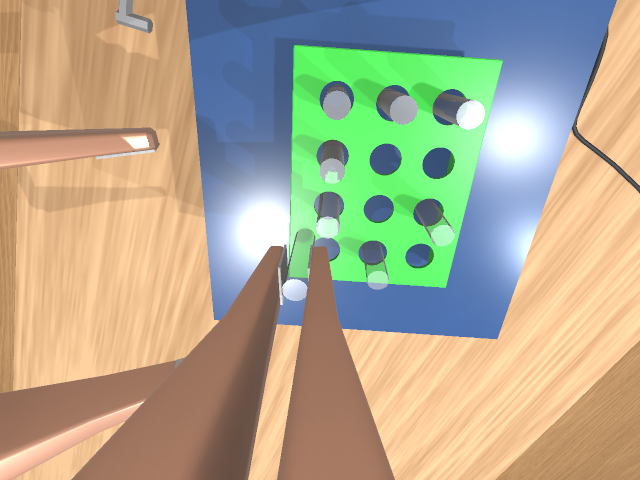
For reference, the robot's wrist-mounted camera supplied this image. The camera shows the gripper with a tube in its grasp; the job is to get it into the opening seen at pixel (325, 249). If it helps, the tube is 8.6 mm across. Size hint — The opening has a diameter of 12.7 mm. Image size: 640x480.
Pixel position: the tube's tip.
[305, 236]
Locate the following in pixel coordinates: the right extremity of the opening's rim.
[339, 251]
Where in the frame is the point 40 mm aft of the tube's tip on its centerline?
[295, 289]
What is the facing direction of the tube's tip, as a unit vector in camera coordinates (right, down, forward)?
[0.04, -0.44, 0.90]
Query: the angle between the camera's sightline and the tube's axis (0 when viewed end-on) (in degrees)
26.6°
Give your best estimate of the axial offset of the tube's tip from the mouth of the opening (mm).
1.3 mm
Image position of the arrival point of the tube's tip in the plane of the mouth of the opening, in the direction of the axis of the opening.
[305, 235]
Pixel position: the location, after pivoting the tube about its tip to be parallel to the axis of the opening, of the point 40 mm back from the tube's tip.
[296, 288]
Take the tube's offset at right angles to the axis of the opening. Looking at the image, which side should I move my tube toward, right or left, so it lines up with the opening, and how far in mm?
Right, 9.4 mm
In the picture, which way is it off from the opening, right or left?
left
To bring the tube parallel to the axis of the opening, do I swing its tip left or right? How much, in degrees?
left, 0.6°
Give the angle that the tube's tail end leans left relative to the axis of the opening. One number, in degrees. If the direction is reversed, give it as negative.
0.6
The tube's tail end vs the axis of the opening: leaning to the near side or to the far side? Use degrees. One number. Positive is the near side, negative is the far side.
-0.5
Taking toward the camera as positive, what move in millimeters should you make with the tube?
-6.0 mm
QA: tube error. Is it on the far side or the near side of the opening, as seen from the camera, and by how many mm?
Near side, 6.0 mm
